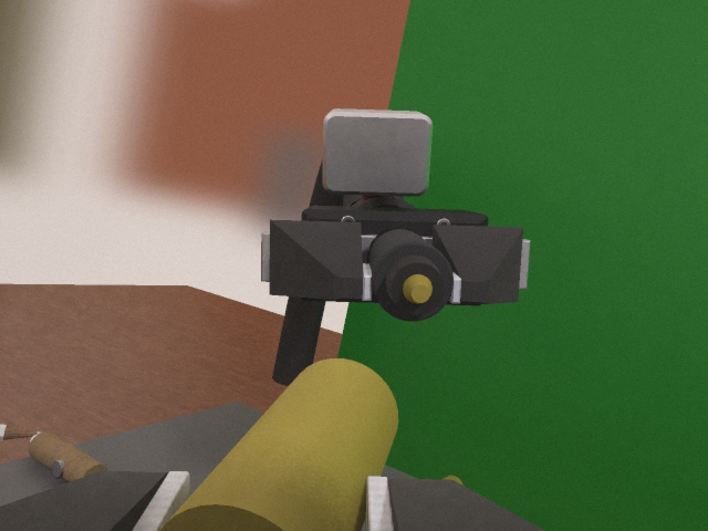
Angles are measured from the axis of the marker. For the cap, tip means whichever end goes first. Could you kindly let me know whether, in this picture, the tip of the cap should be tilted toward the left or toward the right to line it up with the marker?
The tip should be tilted toward the left.
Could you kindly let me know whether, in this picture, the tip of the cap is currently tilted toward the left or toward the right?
The tip is tilted toward the right.
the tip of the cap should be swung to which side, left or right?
left
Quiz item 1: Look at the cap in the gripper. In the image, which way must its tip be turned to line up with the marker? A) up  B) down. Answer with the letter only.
B
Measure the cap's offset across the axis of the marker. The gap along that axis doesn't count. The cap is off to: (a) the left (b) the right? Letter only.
a
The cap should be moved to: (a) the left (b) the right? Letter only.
b
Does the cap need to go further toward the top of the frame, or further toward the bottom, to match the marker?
Further toward the top
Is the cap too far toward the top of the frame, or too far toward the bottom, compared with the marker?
Too far toward the bottom
